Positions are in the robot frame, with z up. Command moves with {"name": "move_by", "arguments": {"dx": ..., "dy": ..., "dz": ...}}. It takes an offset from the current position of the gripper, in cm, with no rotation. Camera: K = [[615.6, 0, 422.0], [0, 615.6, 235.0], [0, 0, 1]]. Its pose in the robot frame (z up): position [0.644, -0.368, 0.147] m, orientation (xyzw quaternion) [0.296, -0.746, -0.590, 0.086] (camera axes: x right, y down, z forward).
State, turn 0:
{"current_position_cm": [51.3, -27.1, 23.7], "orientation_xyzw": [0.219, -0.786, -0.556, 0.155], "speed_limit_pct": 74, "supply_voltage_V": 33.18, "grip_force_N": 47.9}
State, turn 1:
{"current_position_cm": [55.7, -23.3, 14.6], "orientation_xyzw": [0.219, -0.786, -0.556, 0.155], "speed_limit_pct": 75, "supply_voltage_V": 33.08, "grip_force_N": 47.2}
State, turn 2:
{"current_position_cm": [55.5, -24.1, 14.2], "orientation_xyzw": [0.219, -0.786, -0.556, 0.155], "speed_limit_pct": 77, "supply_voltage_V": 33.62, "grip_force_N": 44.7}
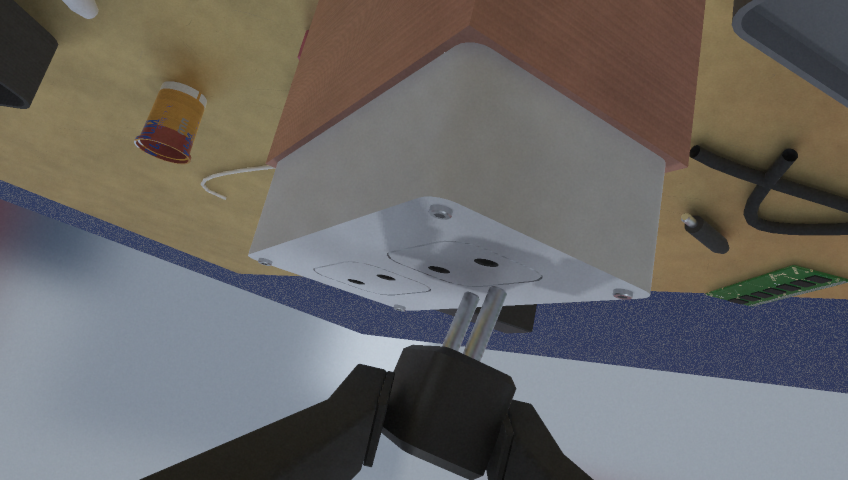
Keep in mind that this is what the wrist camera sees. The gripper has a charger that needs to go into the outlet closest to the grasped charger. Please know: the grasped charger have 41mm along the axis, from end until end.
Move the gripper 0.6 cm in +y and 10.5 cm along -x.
{"name": "move_by", "arguments": {"dx": -10.5, "dy": 0.6, "dz": 0.0}}

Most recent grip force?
44.7 N
